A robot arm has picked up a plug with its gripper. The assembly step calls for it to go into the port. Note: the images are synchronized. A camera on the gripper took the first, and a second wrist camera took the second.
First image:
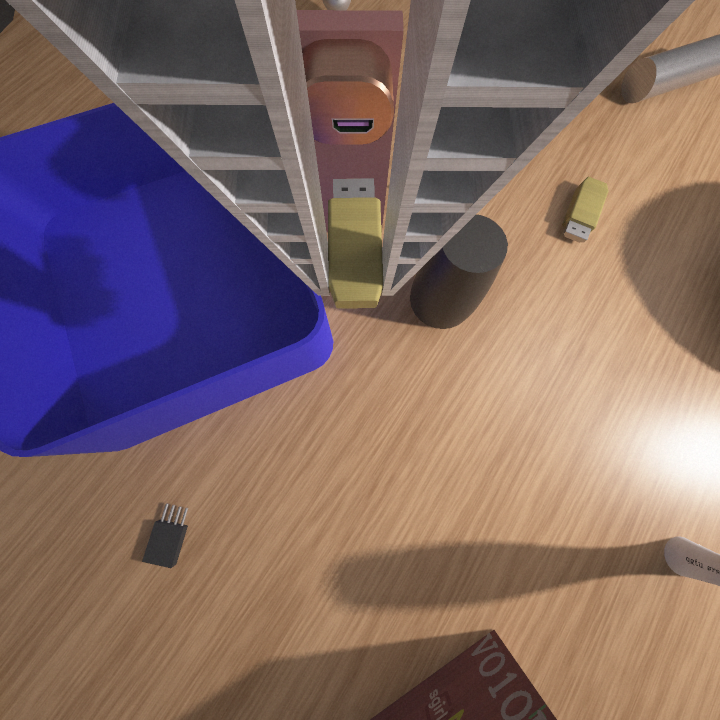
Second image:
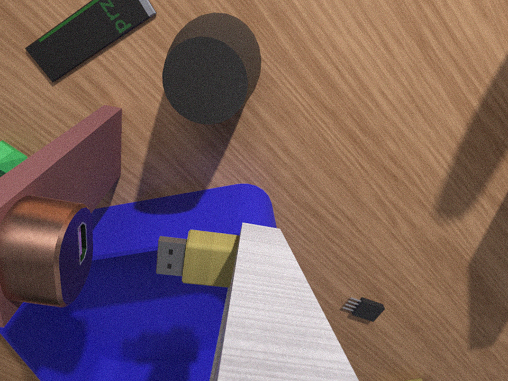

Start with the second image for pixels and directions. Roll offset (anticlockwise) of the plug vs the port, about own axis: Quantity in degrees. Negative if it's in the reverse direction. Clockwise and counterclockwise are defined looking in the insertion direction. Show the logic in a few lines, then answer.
Across its tip, its midline runs from [157, 268] to [159, 236]
Matched to the port, that would run from [157, 268] to [159, 236]
So it's rolled about 0°
Answer: 0

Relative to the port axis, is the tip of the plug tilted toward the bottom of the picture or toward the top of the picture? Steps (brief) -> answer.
Tip at [158, 253]
20 mm back along its center line: [217, 259]
If it were straight, that would be at [217, 262]
The difference has a component of 2.8 px toward the top of the picture
At about 2.99 px/mm, that's 2.8 / 2.99 = 0.9 mm
Its rear end leans asin(0.9 / 20) = 3° that way, so its tip points toward the bottom of the picture
Answer: down

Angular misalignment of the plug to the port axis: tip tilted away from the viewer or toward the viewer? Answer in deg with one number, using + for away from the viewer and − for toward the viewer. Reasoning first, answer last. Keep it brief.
If it were straight, the plug would be seen about 82° from end-on
It's seen about 84° from end-on
Its rear end leans 84 - 82 = 2° away from the viewer, so its tip points toward the viewer
Answer: -2
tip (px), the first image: [353, 182]
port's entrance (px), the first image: [353, 125]
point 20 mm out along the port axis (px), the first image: [353, 171]
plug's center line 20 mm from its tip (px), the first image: [354, 235]
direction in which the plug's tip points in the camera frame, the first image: [-0.03, -0.98, 0.17]
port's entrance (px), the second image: [82, 241]
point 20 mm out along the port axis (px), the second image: [144, 251]
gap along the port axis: 24.5 mm
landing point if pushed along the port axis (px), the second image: [83, 241]
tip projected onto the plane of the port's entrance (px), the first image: [353, 126]
